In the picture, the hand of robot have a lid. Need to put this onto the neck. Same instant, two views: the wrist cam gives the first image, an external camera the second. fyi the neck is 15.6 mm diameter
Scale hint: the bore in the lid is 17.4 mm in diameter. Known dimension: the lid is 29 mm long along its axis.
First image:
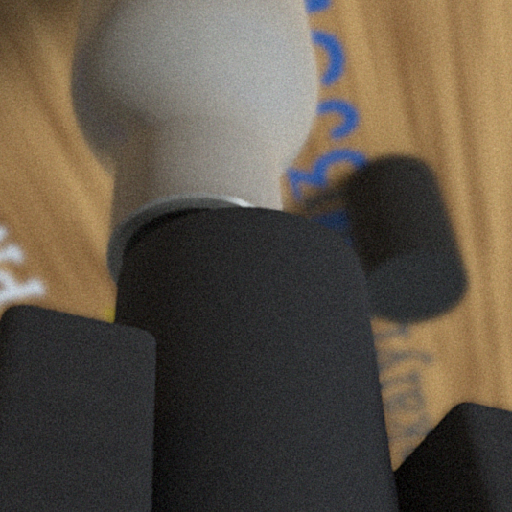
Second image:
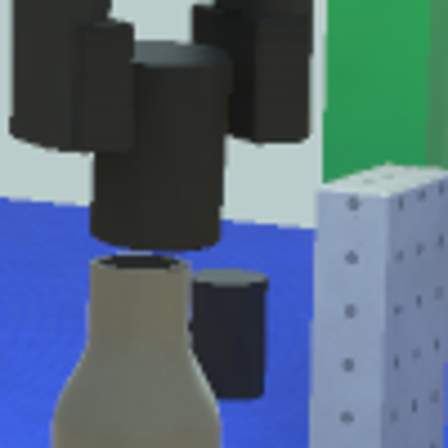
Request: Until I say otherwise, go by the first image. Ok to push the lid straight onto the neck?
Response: Not yet. Swing the lid's rear end 4° nearer to the camera, pivoting on its leading end. Move the lid 3.6 mm to the left. Then push it straight on.
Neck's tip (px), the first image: (197, 263)
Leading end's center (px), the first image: (241, 290)
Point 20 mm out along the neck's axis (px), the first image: (200, 469)
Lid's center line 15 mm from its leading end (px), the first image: (245, 454)
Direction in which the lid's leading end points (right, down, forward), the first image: [-0.02, -0.74, 0.68]
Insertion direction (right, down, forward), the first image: [-0.05, -0.69, 0.73]
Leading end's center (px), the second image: (154, 236)
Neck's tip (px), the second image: (139, 262)
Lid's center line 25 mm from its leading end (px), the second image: (163, 77)
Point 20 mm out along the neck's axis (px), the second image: (142, 132)
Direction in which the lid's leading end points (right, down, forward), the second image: [-0.05, 0.97, 0.24]
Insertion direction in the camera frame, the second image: [-0.02, 0.98, 0.18]
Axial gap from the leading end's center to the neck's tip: 3.5 mm
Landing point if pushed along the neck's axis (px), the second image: (154, 259)
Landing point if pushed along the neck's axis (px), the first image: (239, 260)
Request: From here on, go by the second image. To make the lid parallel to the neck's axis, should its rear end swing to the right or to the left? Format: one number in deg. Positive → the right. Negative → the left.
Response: -2
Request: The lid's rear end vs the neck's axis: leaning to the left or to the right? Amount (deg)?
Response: Right, 2°
